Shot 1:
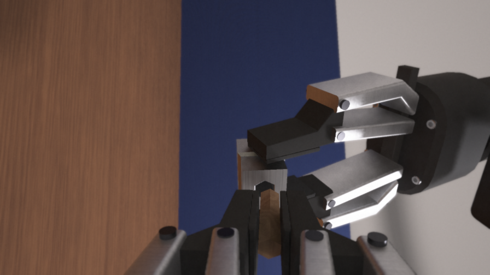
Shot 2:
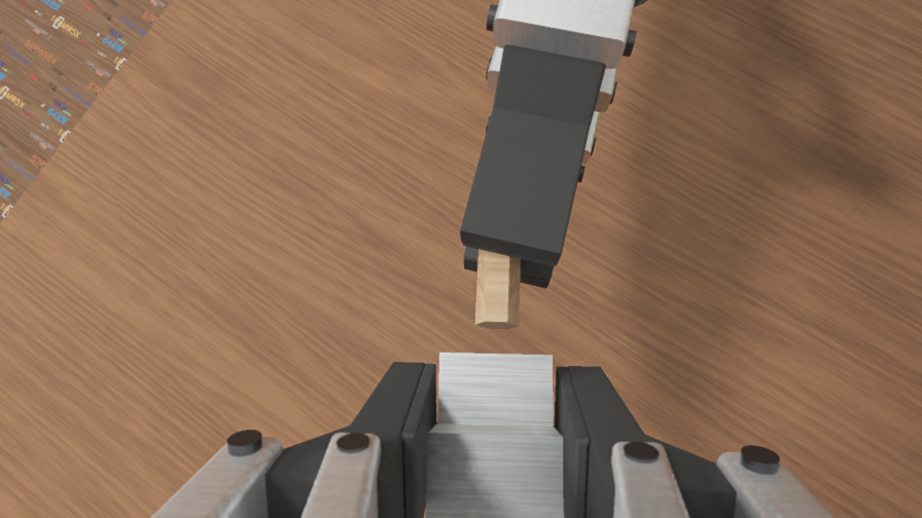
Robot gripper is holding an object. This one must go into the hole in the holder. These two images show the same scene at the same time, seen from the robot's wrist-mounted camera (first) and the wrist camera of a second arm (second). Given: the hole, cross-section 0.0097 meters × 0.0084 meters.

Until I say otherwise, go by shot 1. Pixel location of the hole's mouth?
(264, 190)
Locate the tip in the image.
(269, 197)
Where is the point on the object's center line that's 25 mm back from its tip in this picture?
(269, 239)
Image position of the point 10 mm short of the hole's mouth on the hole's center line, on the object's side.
(267, 204)
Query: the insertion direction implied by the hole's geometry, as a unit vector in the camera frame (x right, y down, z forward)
[-0.06, -0.42, 0.91]
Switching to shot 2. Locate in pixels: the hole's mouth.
(495, 353)
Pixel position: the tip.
(496, 325)
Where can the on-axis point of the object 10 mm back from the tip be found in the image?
(498, 277)
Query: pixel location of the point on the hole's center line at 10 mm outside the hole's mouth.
(496, 303)
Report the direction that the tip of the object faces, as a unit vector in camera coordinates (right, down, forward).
[-0.05, 0.95, -0.30]
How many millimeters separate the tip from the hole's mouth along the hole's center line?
6 mm
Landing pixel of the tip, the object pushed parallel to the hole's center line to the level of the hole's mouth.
(496, 353)
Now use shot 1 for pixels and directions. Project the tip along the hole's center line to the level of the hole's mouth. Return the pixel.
(267, 189)
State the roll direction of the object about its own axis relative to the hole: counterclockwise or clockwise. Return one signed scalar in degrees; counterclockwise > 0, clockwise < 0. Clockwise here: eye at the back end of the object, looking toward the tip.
-2.5
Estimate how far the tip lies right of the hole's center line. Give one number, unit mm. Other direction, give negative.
1
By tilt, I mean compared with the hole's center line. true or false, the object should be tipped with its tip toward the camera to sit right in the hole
true
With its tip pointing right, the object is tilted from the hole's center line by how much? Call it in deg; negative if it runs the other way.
7.5
